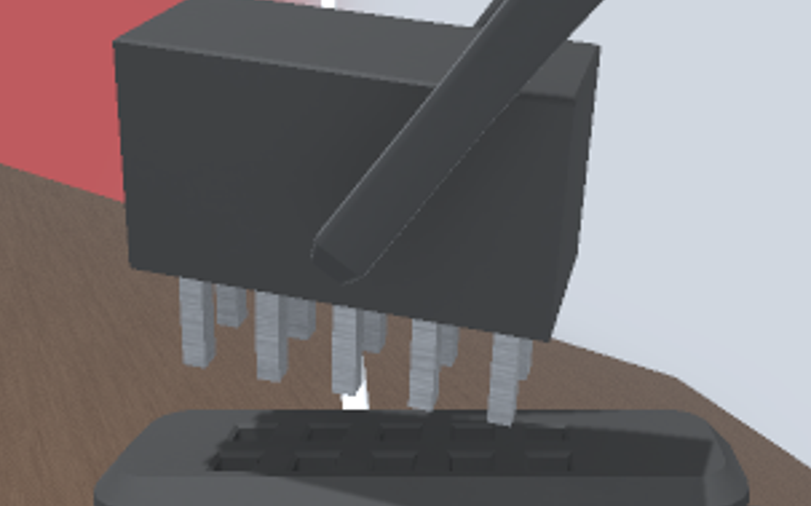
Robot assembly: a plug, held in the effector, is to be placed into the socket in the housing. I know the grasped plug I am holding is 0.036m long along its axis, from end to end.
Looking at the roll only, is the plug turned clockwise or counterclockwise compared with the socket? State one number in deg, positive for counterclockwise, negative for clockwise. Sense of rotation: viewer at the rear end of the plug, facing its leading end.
-11.1
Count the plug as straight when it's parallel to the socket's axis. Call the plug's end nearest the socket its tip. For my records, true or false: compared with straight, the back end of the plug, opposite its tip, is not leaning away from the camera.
True
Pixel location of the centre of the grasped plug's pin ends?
(359, 366)
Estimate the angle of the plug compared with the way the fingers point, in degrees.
36.5
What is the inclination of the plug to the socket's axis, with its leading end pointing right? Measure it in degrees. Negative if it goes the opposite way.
-2.3
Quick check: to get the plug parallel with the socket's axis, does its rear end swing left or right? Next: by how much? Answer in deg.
2.3 degrees left
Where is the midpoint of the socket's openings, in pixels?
(395, 445)
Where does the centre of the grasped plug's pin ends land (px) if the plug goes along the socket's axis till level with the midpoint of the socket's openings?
(361, 446)
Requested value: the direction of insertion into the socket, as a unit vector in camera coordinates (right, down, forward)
[0.00, 0.99, 0.15]
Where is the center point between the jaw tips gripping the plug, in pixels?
(351, 227)
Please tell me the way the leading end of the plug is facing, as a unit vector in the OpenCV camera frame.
[-0.07, 0.91, 0.41]
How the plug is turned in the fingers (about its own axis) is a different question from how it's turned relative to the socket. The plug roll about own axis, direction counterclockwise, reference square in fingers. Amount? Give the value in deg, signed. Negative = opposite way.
-10.4
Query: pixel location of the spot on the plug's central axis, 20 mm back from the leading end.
(363, 193)
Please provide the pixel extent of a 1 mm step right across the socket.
9.5
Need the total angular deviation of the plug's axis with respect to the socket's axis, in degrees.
16.6
